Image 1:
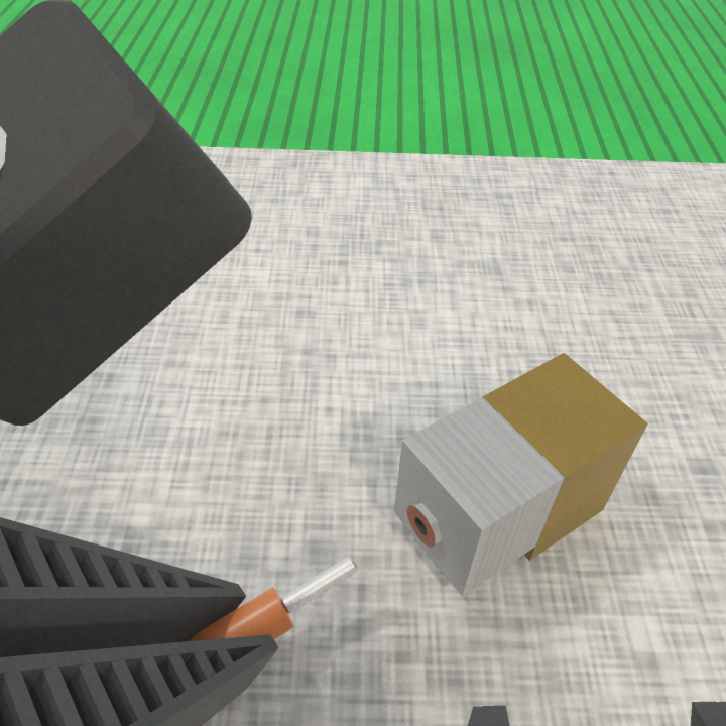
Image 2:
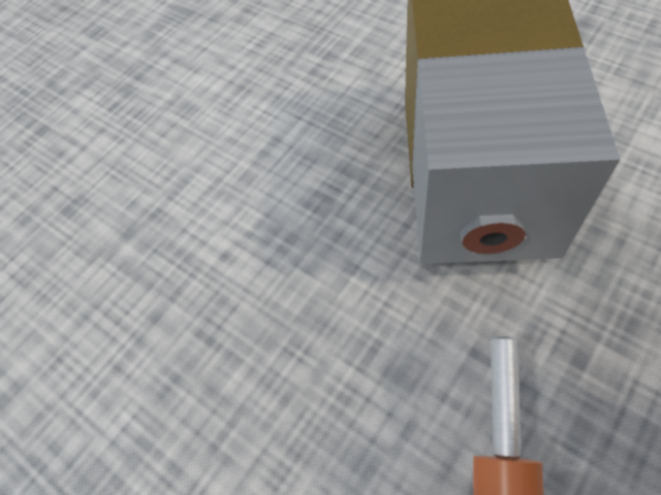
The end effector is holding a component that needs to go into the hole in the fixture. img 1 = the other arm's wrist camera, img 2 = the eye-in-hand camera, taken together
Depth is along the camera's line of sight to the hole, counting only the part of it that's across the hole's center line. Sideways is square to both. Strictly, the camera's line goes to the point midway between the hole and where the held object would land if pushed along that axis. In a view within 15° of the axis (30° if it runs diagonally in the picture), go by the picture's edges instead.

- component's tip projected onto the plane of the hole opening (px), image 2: (488, 239)
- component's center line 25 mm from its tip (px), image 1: (255, 624)
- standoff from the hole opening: 17.9 mm
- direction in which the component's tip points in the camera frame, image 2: [0.07, -0.95, 0.29]

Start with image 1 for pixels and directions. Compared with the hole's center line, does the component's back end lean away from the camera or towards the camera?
away

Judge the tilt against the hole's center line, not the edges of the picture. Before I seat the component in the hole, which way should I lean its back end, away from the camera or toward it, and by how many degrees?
Toward the camera, by 13 degrees.
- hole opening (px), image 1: (420, 526)
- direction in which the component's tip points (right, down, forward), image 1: [0.86, -0.47, 0.20]
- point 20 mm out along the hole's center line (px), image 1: (349, 570)
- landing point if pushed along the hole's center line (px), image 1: (418, 523)
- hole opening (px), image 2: (493, 239)

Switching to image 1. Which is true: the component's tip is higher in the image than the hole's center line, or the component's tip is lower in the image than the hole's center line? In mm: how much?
higher, 0.7 mm

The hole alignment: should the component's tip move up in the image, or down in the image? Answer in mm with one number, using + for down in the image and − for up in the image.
0.7
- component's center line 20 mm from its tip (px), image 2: (507, 473)
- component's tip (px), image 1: (354, 562)
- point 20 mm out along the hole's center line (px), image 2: (511, 349)
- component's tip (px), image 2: (503, 337)

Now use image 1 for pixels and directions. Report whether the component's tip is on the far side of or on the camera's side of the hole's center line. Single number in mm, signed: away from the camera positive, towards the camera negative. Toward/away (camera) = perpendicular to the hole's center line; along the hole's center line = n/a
0.4

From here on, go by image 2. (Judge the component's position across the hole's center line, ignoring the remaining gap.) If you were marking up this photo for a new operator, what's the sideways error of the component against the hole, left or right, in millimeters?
Left, 0.8 mm

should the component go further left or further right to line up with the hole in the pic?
further right
